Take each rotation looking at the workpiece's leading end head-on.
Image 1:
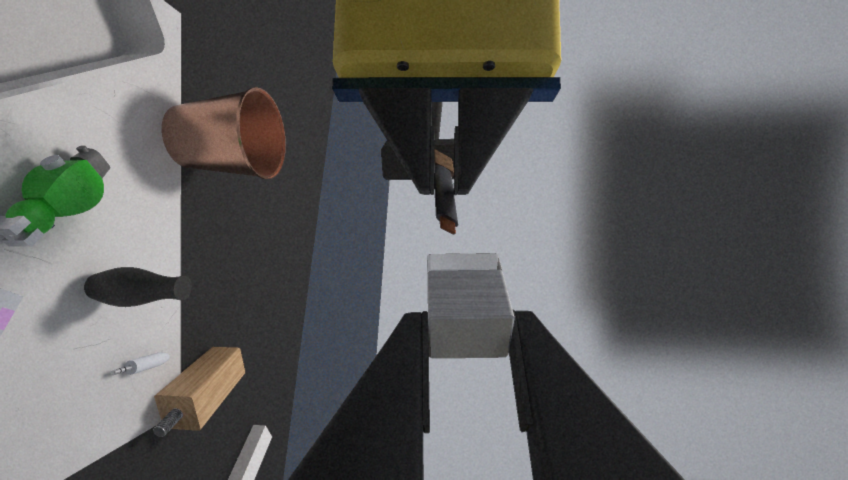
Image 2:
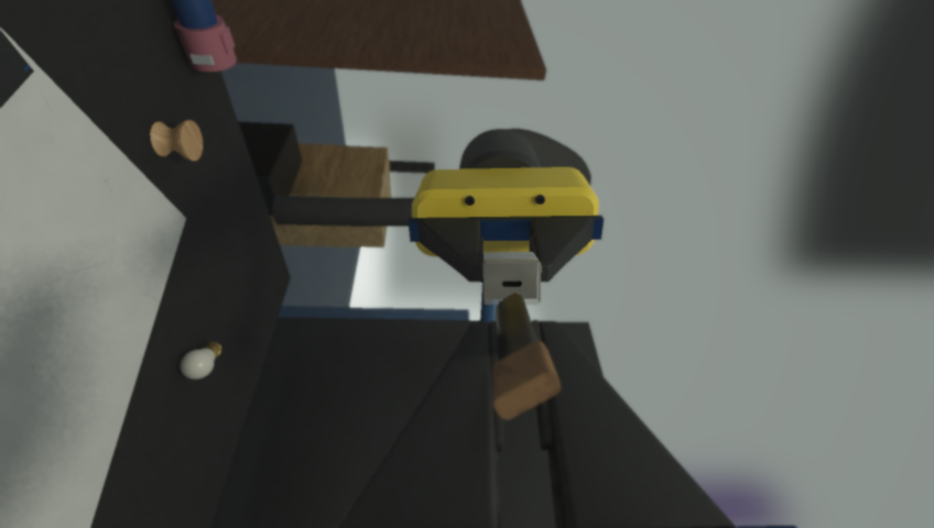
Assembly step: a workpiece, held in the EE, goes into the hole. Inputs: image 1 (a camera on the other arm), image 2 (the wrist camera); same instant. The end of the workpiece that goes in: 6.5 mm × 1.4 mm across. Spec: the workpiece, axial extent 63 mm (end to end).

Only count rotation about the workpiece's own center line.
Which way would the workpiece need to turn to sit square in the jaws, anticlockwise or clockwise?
anticlockwise
